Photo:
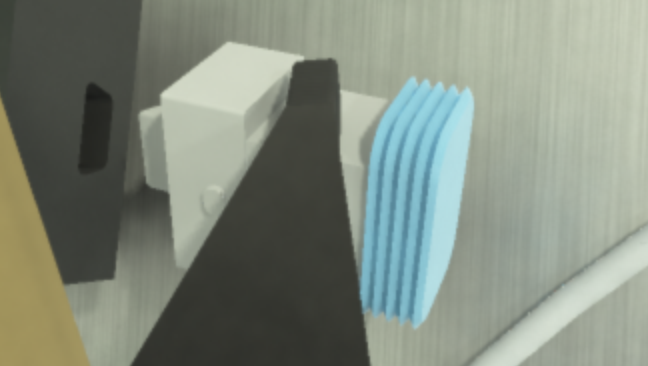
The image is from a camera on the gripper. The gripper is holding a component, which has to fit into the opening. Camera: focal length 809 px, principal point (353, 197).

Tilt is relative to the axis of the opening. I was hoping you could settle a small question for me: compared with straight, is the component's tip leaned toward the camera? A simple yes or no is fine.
Yes
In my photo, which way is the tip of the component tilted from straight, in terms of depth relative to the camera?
Toward the camera
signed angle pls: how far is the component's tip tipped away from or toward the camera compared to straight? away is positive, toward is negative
-3°
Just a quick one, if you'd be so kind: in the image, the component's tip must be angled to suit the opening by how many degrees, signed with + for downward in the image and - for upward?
+7°
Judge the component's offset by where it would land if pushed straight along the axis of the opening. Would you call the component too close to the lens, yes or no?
Yes
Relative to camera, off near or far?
Near
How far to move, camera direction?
4 mm away from the camera.
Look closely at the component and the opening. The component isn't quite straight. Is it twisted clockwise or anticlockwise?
anticlockwise
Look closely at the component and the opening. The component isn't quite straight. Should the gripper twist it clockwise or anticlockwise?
clockwise
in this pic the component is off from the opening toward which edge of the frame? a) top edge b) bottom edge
b
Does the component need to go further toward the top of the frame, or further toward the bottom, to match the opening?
Further toward the top
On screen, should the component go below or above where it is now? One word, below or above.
above
